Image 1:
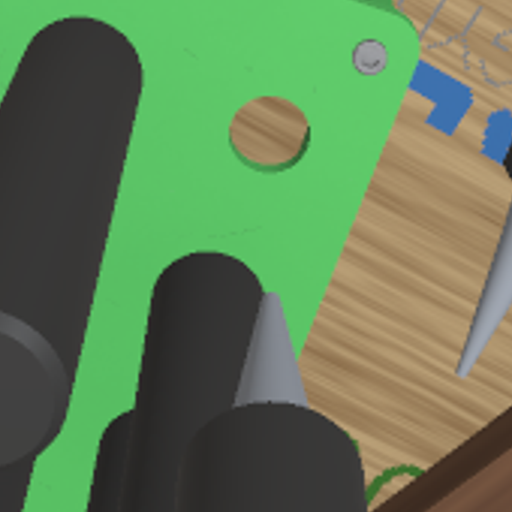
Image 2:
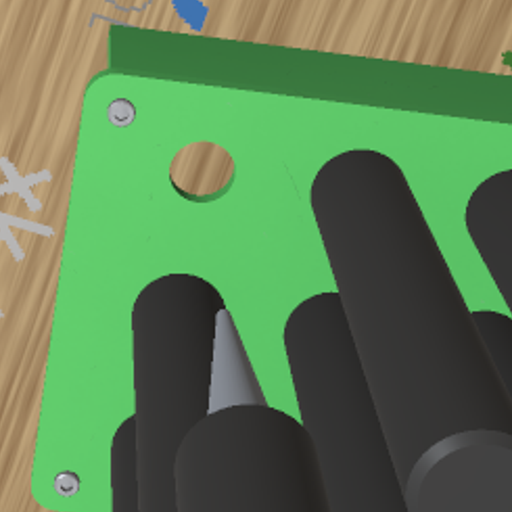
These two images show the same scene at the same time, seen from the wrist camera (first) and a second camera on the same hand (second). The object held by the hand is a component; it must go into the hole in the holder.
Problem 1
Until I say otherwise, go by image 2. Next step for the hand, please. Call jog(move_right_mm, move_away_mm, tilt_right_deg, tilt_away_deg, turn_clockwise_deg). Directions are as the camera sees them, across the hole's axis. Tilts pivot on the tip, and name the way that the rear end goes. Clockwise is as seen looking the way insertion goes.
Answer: jog(0.1, 0.3, 0, 0, 0)
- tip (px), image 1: (271, 299)
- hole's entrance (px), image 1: (269, 135)
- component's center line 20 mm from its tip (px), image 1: (271, 406)
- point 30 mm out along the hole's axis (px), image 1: (268, 238)
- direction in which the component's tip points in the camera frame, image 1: [0.00, -0.44, 0.90]
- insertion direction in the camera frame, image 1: [0.00, -0.44, 0.90]
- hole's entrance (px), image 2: (202, 172)
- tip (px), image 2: (223, 315)
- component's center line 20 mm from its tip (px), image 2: (237, 405)
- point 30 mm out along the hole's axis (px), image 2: (216, 263)
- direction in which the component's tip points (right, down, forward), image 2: [0.00, -0.31, 0.95]
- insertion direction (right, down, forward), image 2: [0.00, -0.31, 0.95]
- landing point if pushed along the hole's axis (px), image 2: (201, 170)
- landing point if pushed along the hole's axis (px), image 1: (271, 134)
